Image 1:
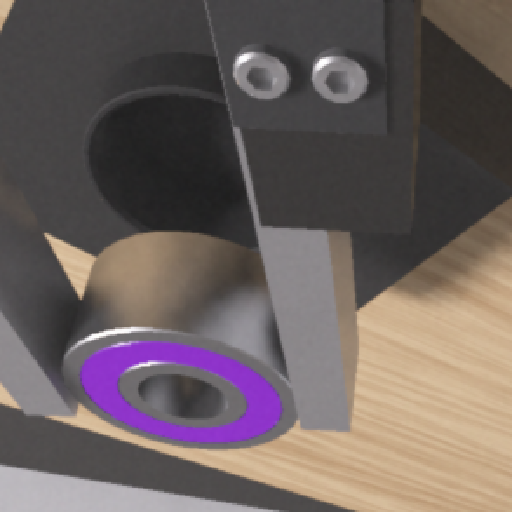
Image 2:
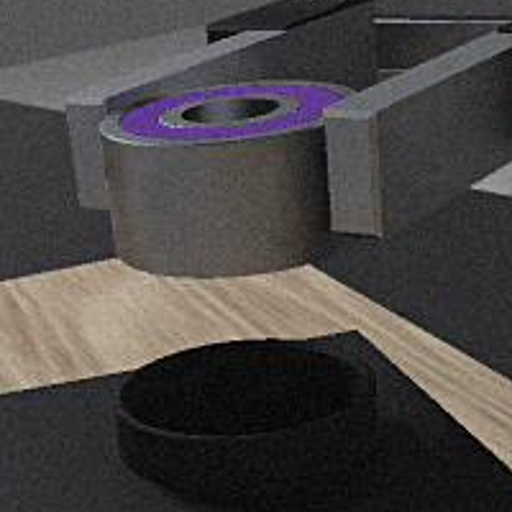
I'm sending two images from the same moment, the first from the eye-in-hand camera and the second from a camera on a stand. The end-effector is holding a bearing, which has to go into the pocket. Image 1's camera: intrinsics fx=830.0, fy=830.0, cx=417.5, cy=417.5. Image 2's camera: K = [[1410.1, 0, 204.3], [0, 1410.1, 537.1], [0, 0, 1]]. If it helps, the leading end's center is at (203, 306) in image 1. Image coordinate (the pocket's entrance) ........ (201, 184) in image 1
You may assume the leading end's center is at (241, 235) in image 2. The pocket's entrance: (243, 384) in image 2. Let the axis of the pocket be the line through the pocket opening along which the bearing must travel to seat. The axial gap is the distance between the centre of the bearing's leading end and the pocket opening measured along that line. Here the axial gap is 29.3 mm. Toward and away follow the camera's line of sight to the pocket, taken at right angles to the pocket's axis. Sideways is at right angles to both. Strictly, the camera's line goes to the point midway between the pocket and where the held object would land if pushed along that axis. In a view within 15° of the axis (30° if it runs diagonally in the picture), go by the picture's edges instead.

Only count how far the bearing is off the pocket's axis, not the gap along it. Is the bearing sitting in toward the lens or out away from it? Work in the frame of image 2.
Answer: in
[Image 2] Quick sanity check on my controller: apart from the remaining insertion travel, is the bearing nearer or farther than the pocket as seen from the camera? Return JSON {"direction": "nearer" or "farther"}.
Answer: {"direction": "nearer"}
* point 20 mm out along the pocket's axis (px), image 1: (183, 256)
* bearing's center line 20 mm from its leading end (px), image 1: (184, 393)
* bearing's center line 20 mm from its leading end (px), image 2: (230, 116)
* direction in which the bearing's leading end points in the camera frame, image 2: [0.11, 0.87, 0.48]
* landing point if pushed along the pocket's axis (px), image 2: (255, 395)
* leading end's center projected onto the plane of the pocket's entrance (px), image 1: (228, 197)
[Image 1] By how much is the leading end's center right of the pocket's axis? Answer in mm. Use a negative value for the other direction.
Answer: 6.0
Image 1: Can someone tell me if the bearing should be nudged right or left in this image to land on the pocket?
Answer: It should be nudged left.
